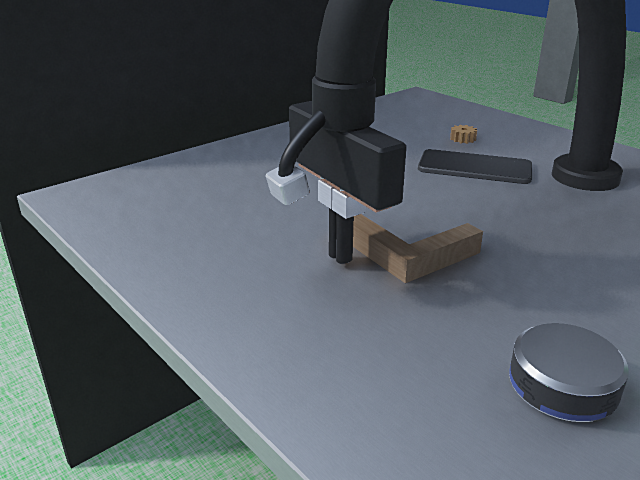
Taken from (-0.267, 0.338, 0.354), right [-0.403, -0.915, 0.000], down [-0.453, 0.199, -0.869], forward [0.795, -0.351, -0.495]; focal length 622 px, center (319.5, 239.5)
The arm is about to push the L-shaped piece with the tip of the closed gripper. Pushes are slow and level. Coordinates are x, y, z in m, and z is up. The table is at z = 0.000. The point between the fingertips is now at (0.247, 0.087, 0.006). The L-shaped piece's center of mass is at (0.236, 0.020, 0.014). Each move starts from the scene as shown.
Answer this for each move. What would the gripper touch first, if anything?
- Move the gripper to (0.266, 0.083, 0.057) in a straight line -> Nothing
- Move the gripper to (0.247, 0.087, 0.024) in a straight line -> Nothing
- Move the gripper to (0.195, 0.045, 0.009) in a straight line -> The L-shaped piece
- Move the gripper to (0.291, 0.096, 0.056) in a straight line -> Nothing
